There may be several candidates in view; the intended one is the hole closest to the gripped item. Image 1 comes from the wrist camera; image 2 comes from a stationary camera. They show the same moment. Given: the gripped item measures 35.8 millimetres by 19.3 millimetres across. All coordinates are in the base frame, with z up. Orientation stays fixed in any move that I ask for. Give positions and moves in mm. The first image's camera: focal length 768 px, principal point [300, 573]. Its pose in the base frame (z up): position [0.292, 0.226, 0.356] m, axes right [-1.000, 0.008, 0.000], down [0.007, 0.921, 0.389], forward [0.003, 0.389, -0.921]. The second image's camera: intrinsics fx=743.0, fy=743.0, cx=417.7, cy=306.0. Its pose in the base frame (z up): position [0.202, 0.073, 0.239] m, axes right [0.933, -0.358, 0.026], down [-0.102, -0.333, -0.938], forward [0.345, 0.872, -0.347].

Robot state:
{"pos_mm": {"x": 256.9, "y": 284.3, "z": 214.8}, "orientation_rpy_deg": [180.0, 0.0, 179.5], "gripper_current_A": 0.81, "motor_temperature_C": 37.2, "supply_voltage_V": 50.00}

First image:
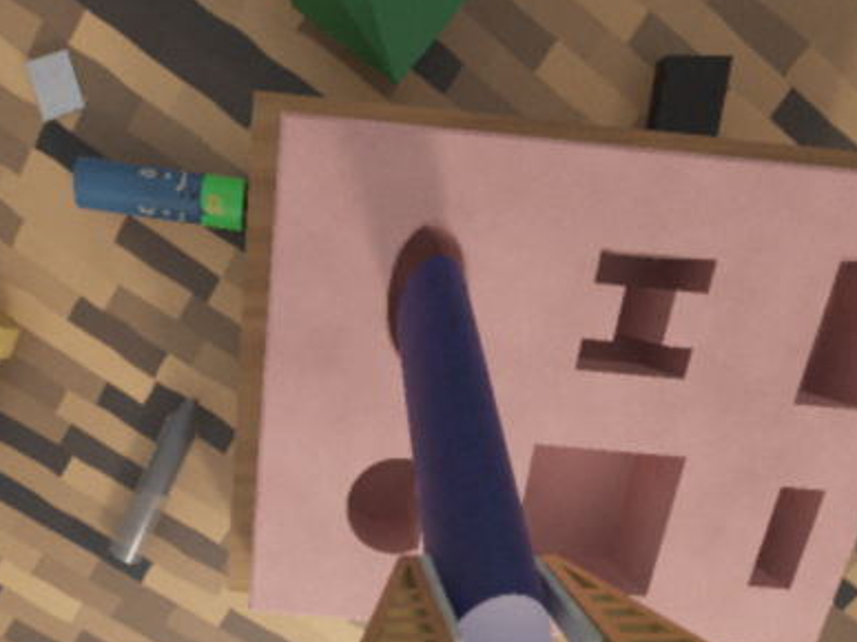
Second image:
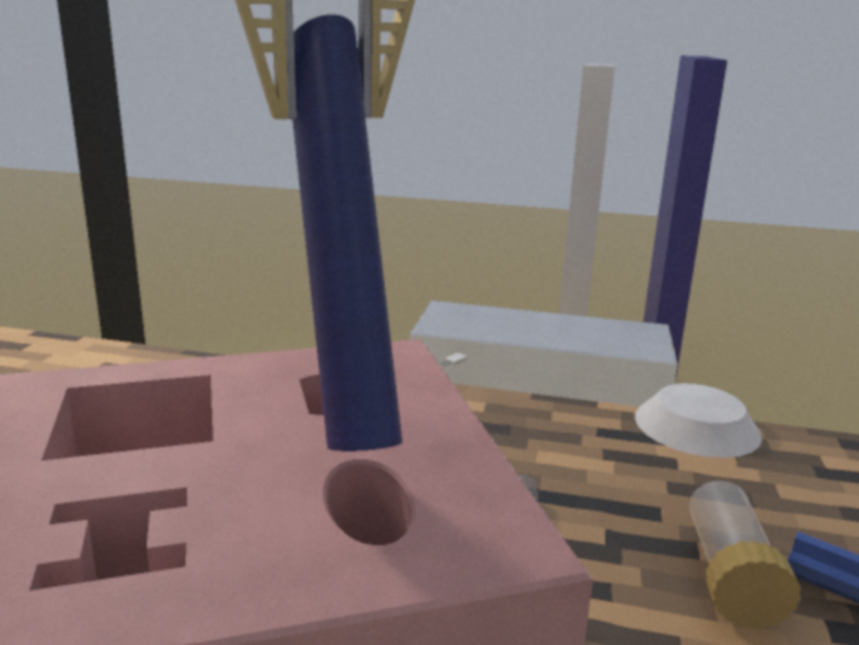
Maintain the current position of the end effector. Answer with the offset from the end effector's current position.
{"x": 0.0, "y": 0.0, "z": 0.0}
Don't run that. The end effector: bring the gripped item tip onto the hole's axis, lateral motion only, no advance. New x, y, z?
{"x": 256.6, "y": 279.5, "z": 214.8}
